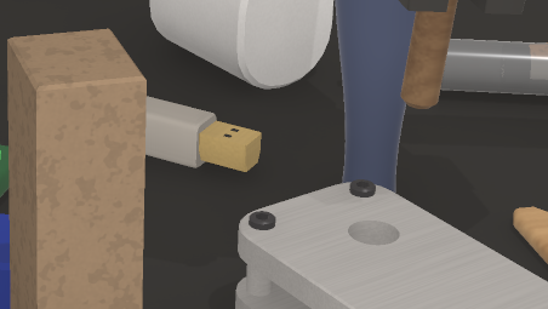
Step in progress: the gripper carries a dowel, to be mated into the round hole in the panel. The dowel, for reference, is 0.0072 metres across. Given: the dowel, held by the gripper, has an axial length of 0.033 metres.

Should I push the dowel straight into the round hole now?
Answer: Not yet. Tilt the dowel's rear end 5° to the left, pivoting on its leading end. Move the dowel 6.4 mm to the left and 14.8 mm nearer to the camera. Then slide it straight in.
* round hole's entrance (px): [373, 232]
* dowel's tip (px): [418, 103]
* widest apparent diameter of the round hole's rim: 52 px
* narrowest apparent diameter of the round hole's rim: 24 px
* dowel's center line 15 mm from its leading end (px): [431, 31]
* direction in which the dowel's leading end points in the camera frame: [-0.11, 0.93, 0.36]
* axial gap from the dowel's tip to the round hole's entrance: 20.8 mm
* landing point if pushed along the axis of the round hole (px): [410, 200]
